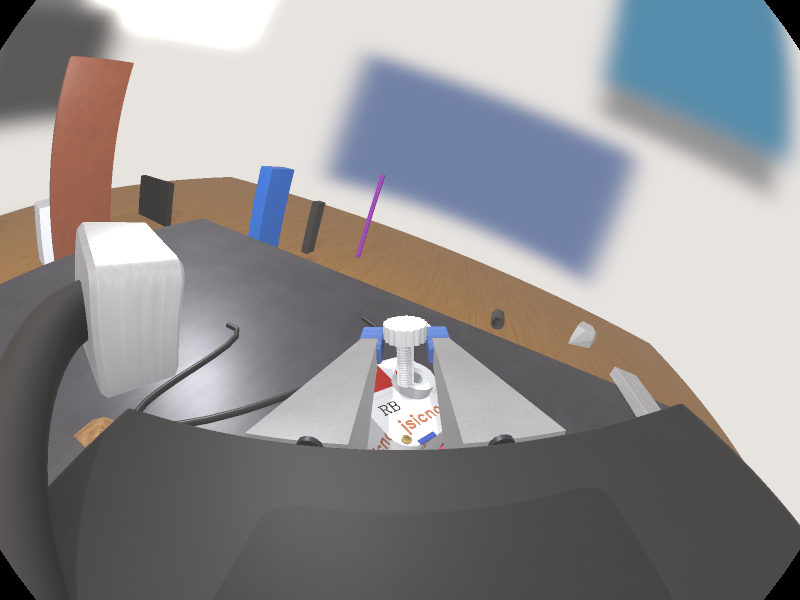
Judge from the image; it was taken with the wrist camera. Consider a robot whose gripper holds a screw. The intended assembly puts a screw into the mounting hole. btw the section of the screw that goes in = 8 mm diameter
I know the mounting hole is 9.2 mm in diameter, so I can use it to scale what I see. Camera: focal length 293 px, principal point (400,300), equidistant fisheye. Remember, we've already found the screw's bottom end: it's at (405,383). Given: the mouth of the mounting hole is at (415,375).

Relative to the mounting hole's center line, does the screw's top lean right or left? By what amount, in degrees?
left, 21°
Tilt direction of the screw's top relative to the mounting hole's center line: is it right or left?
left
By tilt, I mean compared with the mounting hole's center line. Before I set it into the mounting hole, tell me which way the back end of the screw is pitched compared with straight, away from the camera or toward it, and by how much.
Away from the camera by 3°
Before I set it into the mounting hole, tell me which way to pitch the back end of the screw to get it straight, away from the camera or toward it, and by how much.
Toward the camera by 3°
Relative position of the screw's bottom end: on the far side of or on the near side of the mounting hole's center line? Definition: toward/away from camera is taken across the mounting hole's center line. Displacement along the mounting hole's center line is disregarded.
near side
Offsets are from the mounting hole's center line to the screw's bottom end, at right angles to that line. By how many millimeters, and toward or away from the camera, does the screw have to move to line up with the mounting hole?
14 mm away from the camera.
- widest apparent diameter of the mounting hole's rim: 18 px
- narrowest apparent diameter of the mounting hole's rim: 10 px
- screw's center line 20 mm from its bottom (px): (405,345)
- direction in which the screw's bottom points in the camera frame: [0.01, 0.96, 0.29]
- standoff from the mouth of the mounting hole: 3 mm
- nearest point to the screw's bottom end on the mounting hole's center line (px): (417,370)
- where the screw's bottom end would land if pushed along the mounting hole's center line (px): (403,387)
